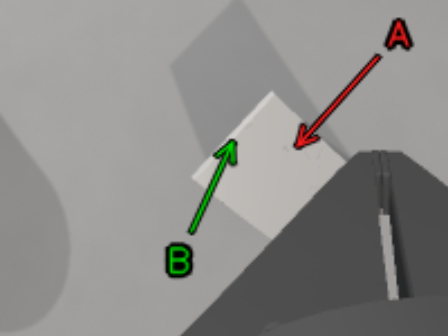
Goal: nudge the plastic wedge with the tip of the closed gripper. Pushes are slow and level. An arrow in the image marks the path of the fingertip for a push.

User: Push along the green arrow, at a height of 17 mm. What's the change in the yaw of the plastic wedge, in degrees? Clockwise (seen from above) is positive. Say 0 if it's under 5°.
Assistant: 34
